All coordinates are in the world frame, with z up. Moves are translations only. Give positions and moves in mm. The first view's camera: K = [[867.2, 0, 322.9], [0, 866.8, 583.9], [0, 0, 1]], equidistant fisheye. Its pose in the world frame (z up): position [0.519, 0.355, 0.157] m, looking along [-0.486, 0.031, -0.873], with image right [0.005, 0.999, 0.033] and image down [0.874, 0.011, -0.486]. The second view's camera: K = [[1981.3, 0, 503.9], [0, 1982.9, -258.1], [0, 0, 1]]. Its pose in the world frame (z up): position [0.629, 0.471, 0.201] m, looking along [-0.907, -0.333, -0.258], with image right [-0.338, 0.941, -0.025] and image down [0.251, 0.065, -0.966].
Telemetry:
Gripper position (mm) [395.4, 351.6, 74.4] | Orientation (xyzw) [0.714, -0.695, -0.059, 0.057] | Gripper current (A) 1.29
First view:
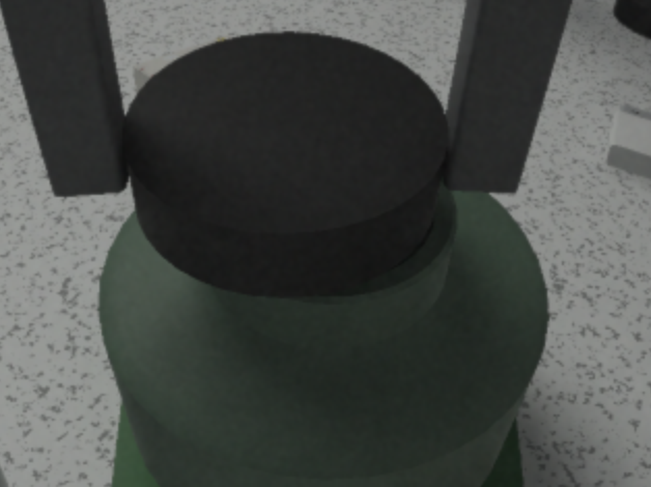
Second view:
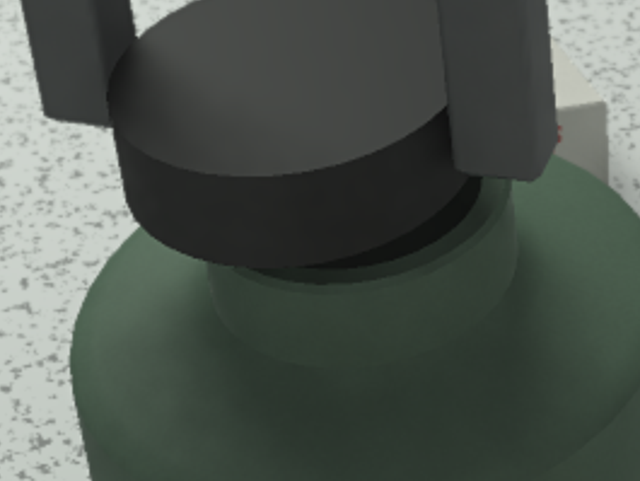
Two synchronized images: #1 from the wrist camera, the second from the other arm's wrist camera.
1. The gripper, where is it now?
[395.4, 351.6, 74.4]
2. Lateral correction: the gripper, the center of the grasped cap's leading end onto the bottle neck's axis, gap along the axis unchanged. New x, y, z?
[395.3, 359.3, 74.4]
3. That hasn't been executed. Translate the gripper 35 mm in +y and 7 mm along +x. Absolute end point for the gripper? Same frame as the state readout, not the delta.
[402.4, 386.6, 74.4]
